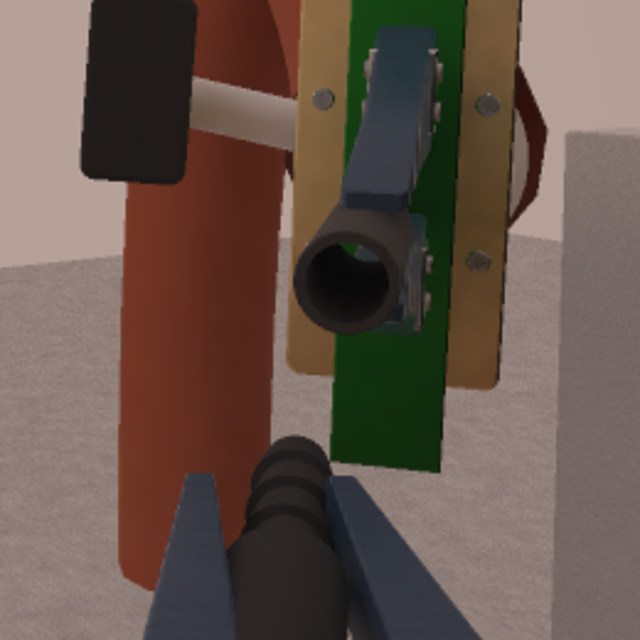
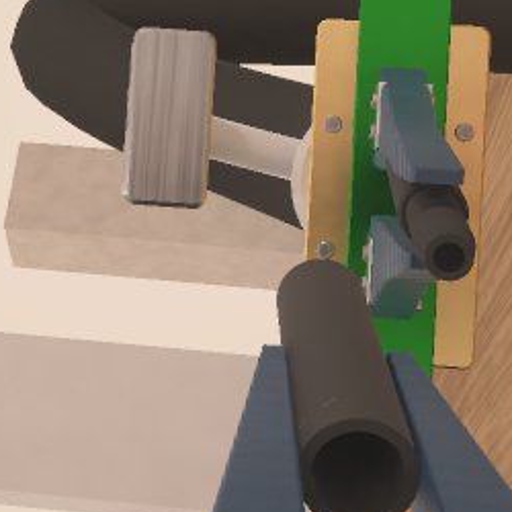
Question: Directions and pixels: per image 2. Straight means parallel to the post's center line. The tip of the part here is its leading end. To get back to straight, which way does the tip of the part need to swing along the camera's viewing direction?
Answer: Away from the camera
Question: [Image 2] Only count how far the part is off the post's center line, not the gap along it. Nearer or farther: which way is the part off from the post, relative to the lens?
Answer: Farther
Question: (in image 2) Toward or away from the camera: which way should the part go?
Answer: Toward the camera
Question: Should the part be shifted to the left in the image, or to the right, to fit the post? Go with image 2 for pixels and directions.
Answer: It should be shifted to the right.
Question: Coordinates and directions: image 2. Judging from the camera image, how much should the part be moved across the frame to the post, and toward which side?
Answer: 20 mm toward the right
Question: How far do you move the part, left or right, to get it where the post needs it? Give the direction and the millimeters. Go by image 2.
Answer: 20 mm right
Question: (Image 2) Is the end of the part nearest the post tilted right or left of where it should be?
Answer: left
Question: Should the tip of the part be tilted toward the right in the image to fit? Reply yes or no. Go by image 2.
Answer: yes
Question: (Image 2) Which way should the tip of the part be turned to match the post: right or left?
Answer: Right
